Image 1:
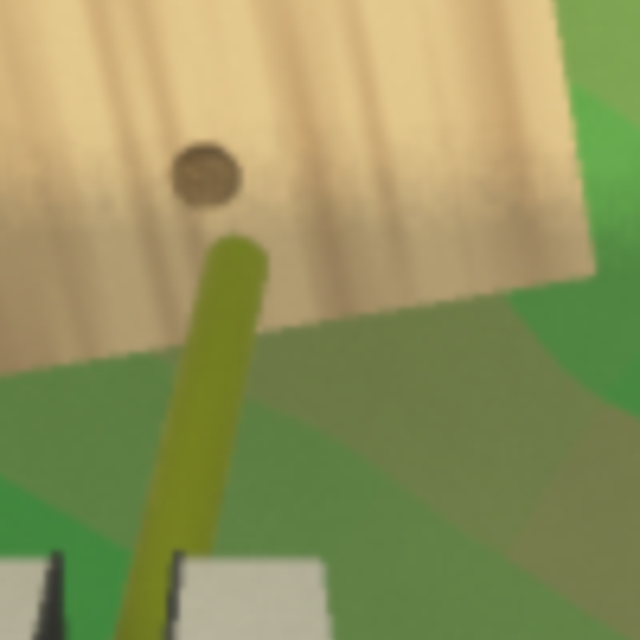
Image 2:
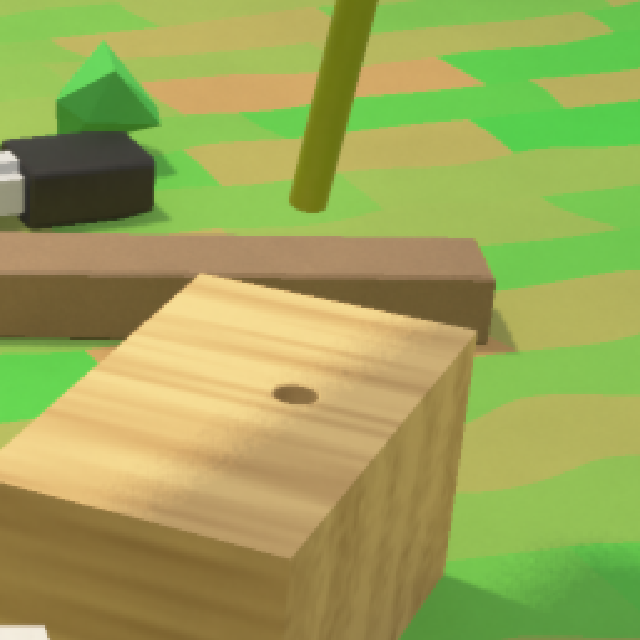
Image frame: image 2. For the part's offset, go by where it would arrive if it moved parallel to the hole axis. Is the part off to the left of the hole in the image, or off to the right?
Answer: It's off to the left.
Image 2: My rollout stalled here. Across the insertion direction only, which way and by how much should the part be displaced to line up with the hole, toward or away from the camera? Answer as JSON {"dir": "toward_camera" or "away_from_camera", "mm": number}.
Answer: {"dir": "toward_camera", "mm": 4}
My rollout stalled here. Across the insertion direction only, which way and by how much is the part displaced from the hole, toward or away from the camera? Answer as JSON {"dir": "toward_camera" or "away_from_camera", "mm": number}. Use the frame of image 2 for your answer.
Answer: {"dir": "away_from_camera", "mm": 4}
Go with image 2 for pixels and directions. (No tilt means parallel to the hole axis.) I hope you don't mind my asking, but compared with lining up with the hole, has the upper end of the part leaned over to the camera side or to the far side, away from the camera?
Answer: Camera side
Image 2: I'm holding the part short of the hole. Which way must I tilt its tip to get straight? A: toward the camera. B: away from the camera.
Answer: A
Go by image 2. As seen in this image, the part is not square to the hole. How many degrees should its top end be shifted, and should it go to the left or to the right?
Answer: 7 degrees, to the left
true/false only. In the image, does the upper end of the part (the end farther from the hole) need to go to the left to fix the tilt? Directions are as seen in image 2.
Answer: true
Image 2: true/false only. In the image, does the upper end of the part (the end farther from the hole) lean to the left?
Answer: false
